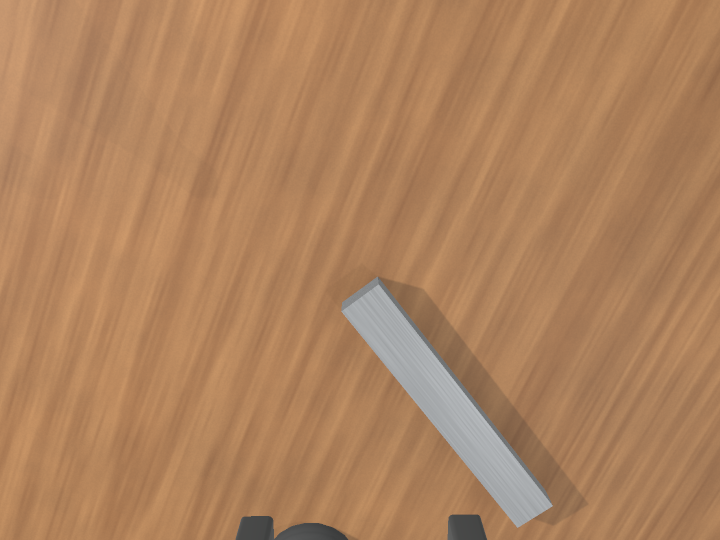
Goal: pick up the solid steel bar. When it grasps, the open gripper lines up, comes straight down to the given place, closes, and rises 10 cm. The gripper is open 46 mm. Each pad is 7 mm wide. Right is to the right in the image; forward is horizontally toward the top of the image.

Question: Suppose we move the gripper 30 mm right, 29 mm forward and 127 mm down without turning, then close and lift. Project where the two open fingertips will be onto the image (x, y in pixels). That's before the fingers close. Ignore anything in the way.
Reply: [375, 286] and [476, 285]

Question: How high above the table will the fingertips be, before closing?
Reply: 7 mm

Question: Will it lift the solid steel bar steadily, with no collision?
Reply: No
